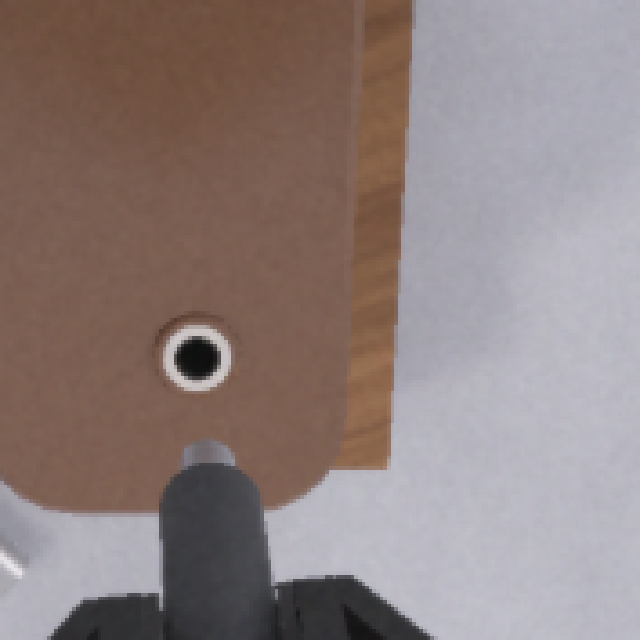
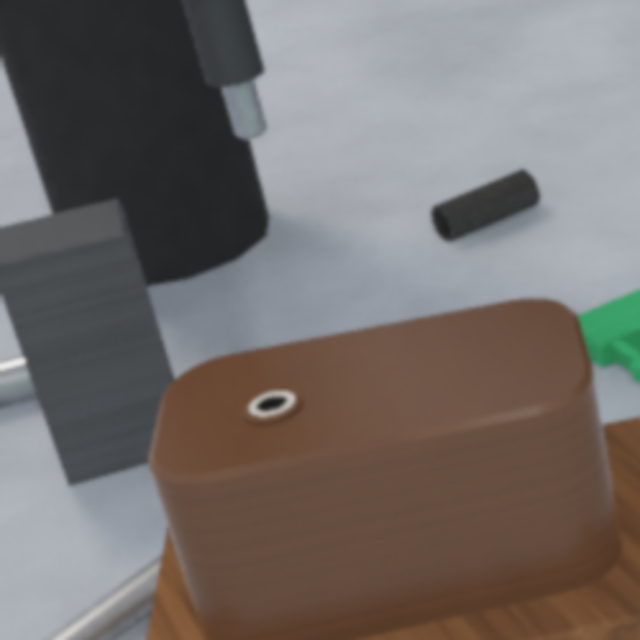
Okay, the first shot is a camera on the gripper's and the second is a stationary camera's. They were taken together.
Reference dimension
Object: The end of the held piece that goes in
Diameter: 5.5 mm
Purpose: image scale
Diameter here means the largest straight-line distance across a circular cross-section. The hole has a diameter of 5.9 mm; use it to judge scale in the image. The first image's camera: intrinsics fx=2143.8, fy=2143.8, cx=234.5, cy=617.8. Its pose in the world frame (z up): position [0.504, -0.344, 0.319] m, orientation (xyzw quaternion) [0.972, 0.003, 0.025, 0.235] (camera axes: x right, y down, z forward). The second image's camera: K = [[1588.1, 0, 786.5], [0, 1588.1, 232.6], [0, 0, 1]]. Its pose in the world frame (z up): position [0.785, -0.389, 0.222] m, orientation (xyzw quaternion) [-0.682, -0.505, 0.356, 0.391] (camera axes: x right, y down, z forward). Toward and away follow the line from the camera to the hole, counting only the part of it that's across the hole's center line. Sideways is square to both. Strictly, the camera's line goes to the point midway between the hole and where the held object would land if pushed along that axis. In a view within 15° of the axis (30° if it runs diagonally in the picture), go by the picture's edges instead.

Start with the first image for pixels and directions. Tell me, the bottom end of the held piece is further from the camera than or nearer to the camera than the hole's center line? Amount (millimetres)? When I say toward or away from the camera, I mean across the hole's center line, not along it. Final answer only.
9 mm nearer
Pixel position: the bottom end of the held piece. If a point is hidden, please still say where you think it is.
(206, 461)
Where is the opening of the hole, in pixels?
(197, 358)
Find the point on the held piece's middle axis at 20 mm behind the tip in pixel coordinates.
(214, 552)
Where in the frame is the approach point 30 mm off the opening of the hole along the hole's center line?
(206, 453)
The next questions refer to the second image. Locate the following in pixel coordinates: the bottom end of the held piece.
(252, 134)
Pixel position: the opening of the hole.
(271, 403)
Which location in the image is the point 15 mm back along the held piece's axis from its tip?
(229, 53)
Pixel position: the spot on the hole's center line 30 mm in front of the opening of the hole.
(232, 262)
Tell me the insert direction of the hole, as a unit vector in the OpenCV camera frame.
[0.09, 0.89, 0.44]
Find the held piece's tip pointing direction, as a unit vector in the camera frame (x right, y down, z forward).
[0.11, 0.89, 0.45]
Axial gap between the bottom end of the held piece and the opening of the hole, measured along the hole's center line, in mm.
53 mm
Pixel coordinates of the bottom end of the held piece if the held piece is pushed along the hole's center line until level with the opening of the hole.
(319, 391)
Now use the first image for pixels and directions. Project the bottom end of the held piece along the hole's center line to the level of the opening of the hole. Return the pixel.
(191, 290)
